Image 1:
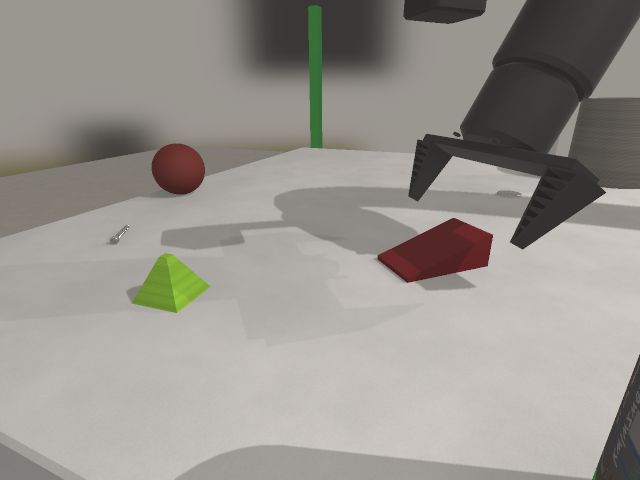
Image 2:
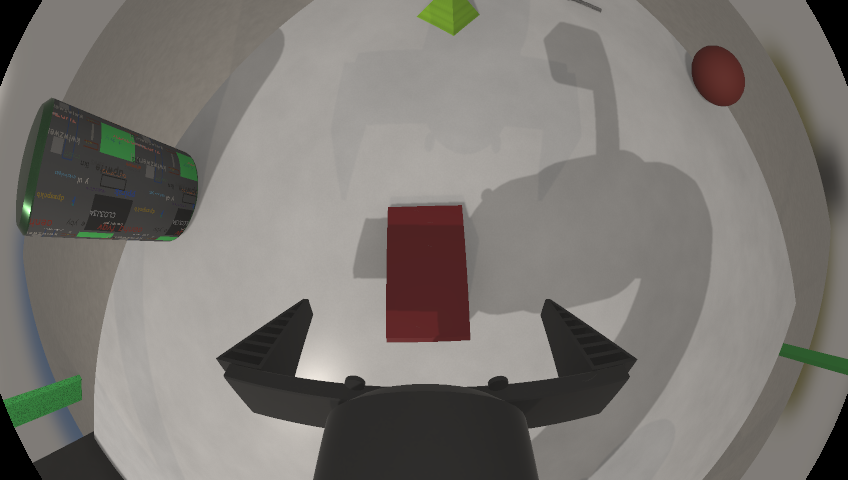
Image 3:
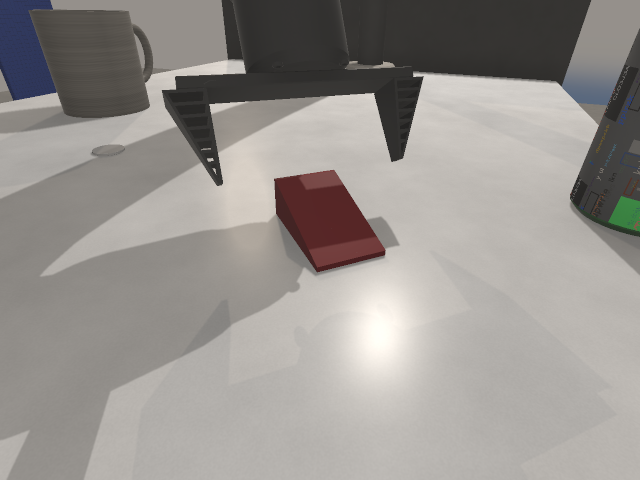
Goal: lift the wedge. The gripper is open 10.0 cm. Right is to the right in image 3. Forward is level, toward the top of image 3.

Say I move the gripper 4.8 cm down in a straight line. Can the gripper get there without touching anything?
No
